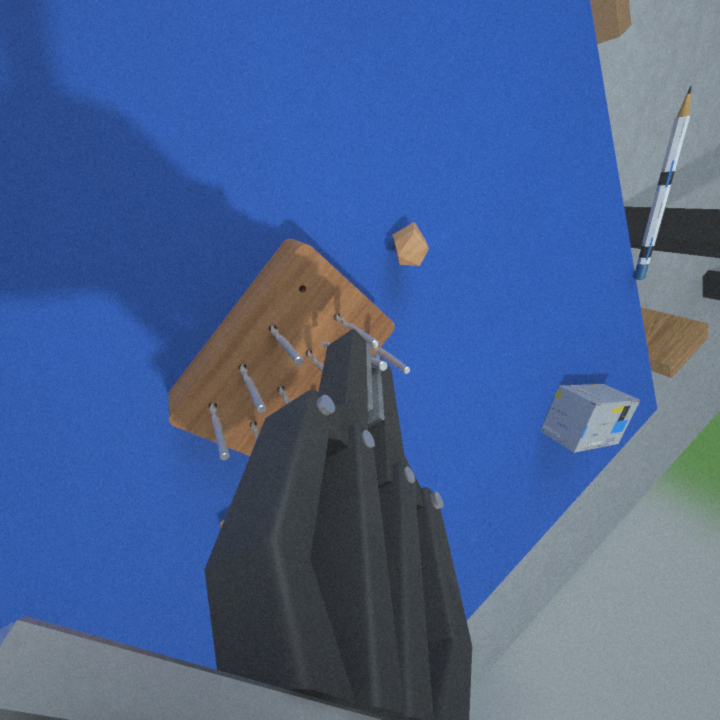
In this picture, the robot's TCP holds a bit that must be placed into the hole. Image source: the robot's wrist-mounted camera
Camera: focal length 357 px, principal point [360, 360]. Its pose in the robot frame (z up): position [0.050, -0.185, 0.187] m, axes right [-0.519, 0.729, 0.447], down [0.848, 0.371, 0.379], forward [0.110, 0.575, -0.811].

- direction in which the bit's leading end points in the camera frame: [-0.46, -0.18, 0.87]
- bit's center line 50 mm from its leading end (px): [377, 364]

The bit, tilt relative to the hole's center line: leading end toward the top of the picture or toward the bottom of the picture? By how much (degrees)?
down, 11.6 degrees

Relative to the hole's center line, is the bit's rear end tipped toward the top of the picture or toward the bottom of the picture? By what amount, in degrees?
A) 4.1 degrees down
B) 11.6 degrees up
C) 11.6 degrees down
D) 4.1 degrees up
B
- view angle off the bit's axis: 23.6 degrees
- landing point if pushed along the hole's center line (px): [314, 334]
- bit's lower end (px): [324, 343]
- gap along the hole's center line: 13.6 mm

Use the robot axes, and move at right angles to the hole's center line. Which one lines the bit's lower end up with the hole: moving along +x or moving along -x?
-x

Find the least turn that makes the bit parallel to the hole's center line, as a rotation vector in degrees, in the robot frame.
[-5, 10, 0]

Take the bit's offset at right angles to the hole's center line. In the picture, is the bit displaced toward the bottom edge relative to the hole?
Yes

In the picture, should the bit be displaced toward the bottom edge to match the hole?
No
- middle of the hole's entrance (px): [302, 289]

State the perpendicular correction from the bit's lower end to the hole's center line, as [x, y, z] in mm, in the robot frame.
[-16.6, -17.3, 0.0]
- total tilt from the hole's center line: 11.7 degrees
